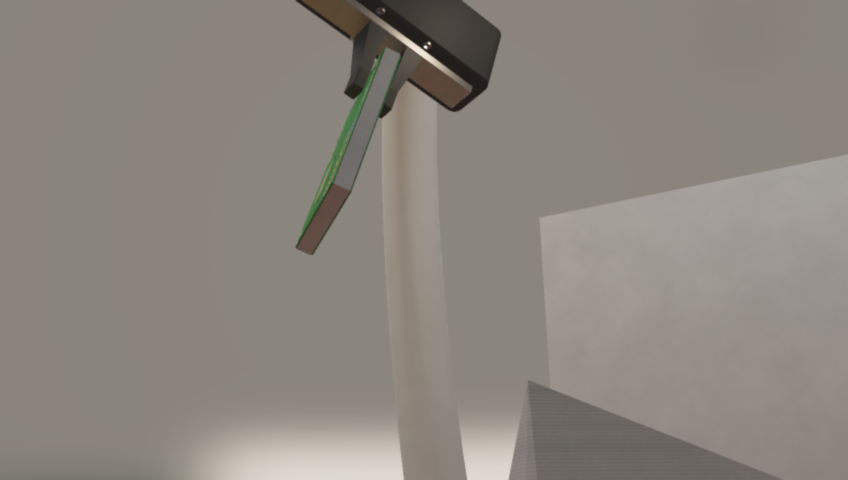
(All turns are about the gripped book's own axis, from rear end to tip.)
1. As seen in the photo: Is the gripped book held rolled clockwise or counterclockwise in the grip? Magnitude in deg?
Counterclockwise, 13°
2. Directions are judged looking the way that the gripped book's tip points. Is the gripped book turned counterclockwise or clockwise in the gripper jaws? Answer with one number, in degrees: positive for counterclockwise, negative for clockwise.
-13
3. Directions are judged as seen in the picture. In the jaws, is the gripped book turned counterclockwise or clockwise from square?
Counterclockwise
